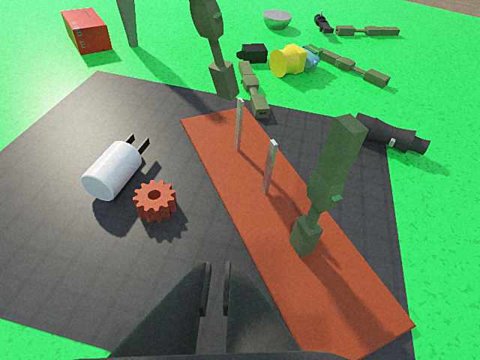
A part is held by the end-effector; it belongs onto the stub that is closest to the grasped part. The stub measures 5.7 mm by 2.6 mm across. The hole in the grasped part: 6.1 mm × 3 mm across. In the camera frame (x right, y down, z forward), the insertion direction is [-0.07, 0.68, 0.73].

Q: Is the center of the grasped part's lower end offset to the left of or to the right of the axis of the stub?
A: Left

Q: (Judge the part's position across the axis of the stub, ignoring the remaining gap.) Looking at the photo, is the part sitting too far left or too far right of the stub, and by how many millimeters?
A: Too far left, 8.7 mm

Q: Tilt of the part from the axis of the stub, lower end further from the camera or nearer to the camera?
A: Further

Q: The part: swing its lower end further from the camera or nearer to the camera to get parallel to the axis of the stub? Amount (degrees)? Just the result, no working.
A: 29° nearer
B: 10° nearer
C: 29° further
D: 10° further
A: B

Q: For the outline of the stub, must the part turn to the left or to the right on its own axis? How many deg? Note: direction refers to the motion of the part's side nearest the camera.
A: 28° left

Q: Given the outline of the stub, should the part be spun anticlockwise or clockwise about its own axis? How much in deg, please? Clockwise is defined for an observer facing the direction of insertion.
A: 28° clockwise

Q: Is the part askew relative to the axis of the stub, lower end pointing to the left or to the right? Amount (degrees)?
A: 14° right

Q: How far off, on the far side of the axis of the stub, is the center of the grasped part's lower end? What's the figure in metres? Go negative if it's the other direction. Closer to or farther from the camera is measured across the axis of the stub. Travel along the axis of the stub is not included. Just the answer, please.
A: 0.0017

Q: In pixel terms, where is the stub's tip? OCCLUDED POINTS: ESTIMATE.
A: (240, 99)

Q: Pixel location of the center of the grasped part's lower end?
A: (228, 94)

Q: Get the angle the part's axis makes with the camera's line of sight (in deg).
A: 51

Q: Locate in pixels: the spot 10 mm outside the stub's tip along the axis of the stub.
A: (241, 86)

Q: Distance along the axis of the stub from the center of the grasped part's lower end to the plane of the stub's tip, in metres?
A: 0.0021 m
